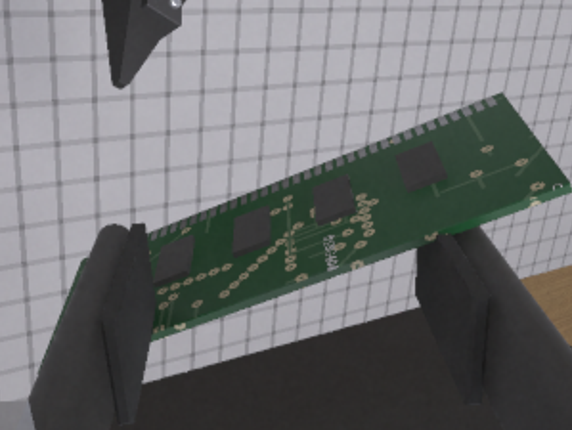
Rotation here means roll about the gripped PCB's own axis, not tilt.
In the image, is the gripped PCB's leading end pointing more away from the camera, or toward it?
away
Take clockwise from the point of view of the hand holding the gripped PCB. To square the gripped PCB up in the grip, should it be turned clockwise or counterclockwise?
clockwise
